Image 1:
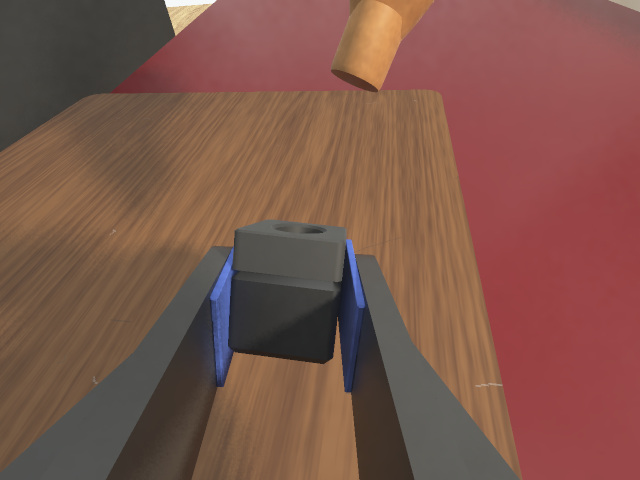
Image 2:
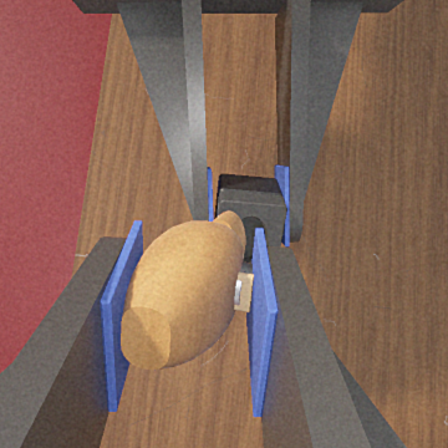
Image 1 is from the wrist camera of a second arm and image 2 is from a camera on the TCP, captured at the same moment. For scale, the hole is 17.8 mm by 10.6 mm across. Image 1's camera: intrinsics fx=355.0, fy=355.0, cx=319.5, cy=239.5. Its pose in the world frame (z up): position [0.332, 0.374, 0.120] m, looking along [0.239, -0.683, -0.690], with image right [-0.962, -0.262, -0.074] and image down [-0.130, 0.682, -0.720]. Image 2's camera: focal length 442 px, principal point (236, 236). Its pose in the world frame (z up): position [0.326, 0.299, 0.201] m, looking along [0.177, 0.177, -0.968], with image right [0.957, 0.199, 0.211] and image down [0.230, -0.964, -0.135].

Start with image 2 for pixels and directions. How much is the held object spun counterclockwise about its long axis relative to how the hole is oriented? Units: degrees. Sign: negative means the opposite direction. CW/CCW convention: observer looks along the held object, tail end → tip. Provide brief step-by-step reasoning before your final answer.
Across its tip, its midline runs from (211, 240) to (245, 245)
Matched to the hole, that would run from (211, 239) to (244, 246)
So it's rolled about 2° counterclockwise
Answer: 2
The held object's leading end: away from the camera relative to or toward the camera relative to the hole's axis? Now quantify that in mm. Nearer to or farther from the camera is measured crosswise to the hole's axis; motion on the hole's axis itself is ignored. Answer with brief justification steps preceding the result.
Image 2: tip at (228, 242), hole at (248, 243)
Image 1: tip at (354, 81), hole at (299, 228)
Let g be the gap along the axis, d the offset away from image 2's camera, and s the offset to the right in image 2
s ≈ -5.4 mm
In image 2 it looks -0.9 mm out along the axis: 0.5 g + 0.87 d + 0.03 s = -0.9
In image 1 it looks 24.7 mm out along the axis: 0.99 g + 0.1 d - 0.01 s = 24.7
Solving: g = 26.5 mm, d = -16.1 mm
Answer: 16.1 mm toward
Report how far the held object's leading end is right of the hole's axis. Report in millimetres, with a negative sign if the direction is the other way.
-5.4
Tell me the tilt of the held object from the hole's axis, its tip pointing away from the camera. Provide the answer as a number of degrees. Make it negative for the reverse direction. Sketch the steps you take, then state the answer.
Tip at (228, 242)
30 mm back along its center line: (186, 291)
If it were straight, that would be at (233, 325)
The difference has a component of 32.4 px toward the camera
At about 4.55 px/mm, that's 32.4 / 4.55 = 7.1 mm
Its tail end leans asin(7.1 / 30) = 14° that way, so its tip points away from the camera
Answer: 14
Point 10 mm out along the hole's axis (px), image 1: (303, 181)
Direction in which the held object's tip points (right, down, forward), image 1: [-0.37, 0.87, 0.32]
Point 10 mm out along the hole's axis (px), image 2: (250, 261)
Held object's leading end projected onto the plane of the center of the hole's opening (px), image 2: (225, 198)
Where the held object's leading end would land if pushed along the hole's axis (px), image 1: (337, 241)
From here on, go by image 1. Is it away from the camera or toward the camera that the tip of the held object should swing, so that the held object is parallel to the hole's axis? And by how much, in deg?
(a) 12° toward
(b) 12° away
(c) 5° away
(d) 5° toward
a
